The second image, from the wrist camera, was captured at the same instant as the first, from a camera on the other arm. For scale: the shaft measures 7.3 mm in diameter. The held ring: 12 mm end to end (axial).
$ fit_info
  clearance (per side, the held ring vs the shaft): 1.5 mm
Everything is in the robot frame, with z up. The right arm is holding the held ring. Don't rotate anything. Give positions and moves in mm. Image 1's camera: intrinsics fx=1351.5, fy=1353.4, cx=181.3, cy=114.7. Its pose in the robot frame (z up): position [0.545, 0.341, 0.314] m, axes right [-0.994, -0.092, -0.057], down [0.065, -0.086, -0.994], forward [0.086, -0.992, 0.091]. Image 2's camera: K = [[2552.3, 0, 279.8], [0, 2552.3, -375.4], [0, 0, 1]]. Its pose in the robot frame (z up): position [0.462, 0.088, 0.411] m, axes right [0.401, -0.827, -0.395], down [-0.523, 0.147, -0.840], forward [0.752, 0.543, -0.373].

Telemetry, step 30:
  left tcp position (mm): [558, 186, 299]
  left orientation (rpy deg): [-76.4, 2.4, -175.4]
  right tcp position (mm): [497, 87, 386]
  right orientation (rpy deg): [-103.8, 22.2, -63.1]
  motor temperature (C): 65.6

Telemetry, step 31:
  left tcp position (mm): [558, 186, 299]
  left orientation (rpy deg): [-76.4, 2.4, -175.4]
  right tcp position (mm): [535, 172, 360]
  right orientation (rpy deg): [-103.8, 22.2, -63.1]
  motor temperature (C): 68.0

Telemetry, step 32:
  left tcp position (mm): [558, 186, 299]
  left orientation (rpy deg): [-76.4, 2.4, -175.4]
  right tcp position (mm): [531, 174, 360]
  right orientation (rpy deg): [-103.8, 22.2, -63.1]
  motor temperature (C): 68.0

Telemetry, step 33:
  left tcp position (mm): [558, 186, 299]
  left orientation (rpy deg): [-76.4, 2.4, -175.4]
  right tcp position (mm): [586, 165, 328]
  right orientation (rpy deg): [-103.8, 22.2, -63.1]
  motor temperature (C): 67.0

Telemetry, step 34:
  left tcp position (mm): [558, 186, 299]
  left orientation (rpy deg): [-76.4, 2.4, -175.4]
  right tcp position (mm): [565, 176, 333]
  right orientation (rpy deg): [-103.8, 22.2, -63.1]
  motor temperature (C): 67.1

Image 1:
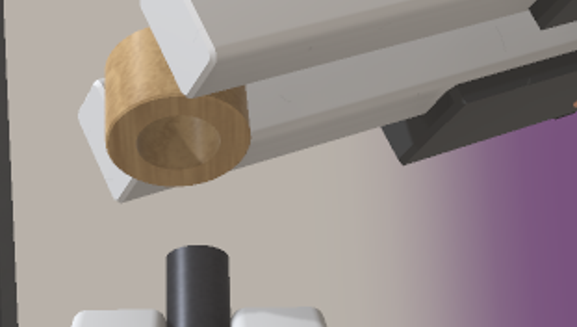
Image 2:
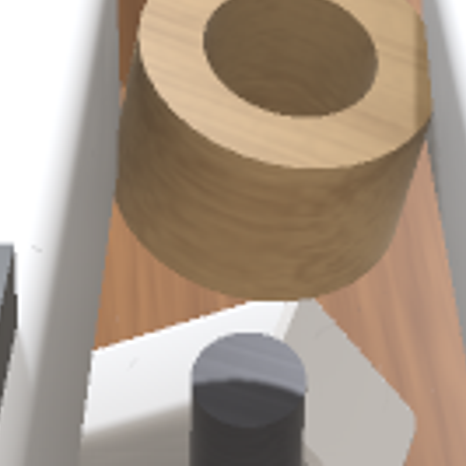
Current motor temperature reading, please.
67.1 C

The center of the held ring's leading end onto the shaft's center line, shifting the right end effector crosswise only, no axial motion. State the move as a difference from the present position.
[-2, -1, 0]
